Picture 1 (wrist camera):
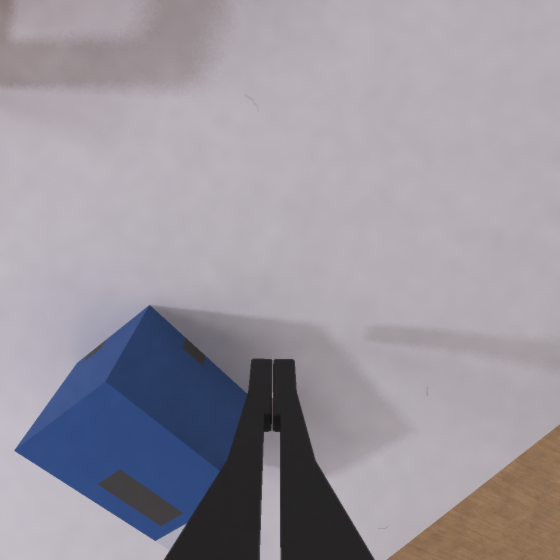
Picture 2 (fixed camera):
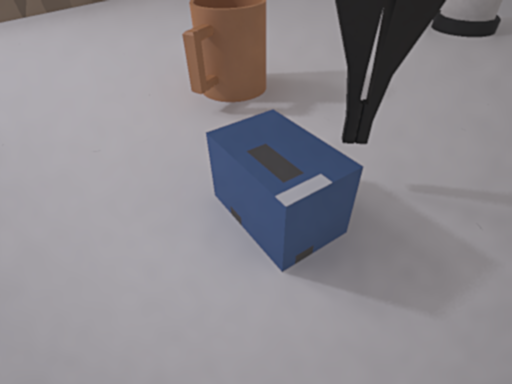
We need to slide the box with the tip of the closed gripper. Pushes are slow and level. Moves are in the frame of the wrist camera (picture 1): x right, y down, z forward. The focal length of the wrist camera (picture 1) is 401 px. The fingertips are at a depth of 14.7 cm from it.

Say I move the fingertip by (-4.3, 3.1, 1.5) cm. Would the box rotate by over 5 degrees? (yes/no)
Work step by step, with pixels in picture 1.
The push goes from (272, 366) to (166, 434).
In picture 1, it goes mostly left.
The center of mass is at (159, 425). Projected to the push's height, it's at (154, 439).
The push's line passes through the center of mass.
Pushing left, through the center of mass, slides it with almost no turn.
Answer: no

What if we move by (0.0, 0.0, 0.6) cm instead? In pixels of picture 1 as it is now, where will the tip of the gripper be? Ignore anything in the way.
(273, 363)

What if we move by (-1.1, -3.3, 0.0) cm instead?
(242, 277)
